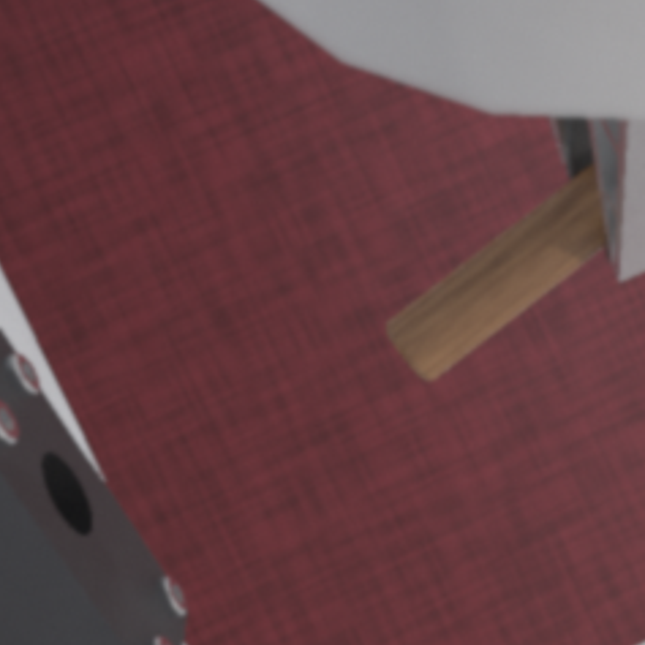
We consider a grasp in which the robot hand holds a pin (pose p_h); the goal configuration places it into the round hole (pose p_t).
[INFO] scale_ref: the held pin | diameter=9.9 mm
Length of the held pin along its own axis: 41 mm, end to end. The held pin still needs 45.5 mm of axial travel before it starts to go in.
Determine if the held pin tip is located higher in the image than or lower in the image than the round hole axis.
lower
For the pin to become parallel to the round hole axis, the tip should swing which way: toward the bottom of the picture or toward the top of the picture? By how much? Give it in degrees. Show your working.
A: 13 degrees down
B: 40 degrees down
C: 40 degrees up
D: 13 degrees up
Tip at [405, 354]
30 mm back along its center line: [581, 218]
If it were straight, that would be at [606, 261]
The difference has a component of 49.4 px toward the top of the picture
At about 7.36 px/mm, that's 49.4 / 7.36 = 6.7 mm
Its back end leans asin(6.7 / 30) = 13° that way, so its tip points toward the bottom of the picture
Answer: D
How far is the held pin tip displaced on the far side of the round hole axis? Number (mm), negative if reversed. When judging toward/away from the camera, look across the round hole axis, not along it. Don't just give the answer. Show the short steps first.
Tip at [405, 354], round hole at [67, 493]
Gap along the axis ≈ 45.5 mm
Pushed straight in, it lands at [89, 501]
Its miss has a component of 15.7 px further from the camera
Scale that way ≈ 2.8 px/mm
Offset = 15.7 / 2.8 = 5.6 mm
Answer: 5.6
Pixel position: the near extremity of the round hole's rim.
[51, 500]
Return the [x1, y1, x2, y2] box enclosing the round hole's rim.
[41, 452, 92, 535]
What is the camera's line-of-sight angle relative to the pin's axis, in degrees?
84
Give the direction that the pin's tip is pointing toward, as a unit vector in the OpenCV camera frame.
[-0.79, 0.61, -0.04]
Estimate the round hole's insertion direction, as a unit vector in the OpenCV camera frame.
[-0.90, 0.42, -0.08]
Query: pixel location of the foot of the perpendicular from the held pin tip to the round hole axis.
[395, 341]
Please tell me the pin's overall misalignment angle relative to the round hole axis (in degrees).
13
